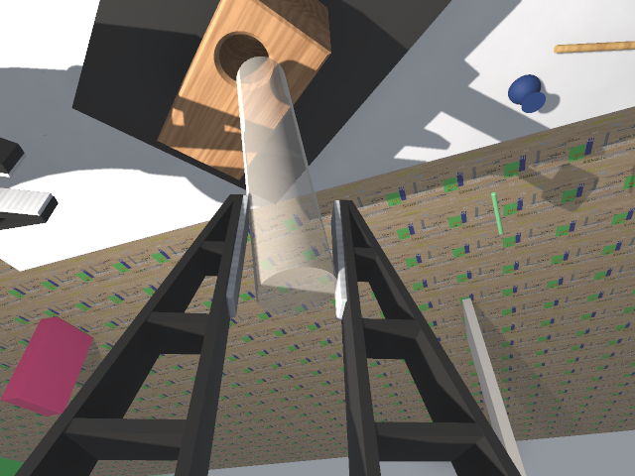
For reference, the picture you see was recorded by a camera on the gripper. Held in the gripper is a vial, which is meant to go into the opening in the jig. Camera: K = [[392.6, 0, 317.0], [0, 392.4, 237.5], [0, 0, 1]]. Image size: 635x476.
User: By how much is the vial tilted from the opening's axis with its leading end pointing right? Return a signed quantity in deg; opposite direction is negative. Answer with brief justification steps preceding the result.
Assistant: Leading end at (261, 79)
50 mm back along its center line: (273, 148)
If it were straight, that would be at (249, 149)
The difference has a component of 22.6 px right
At about 2.89 px/mm, that's 22.6 / 2.89 = 7.8 mm
Its rear end leans asin(7.8 / 50) = 9° that way, so its leading end points left
Answer: -9

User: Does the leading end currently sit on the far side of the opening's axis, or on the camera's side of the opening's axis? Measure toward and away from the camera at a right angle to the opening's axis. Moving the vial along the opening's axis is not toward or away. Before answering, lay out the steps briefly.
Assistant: Leading end at (261, 79), opening at (244, 62)
Gap along the axis ≈ 9.4 mm
Pushed straight in, it lands at (262, 69)
Its miss has a component of 1.6 px away from the camera
Scale that way ≈ 2.15 px/mm
Offset = 1.6 / 2.15 = 0.7 mm
Answer: Far side

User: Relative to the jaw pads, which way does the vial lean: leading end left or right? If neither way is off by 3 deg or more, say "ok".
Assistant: Left

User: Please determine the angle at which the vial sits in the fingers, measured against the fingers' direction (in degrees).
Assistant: 9

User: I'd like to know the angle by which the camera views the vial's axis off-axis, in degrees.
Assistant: 27

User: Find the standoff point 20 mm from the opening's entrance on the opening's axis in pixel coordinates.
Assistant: (238, 84)

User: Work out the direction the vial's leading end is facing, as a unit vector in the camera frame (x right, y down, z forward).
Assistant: [-0.18, -0.74, 0.65]
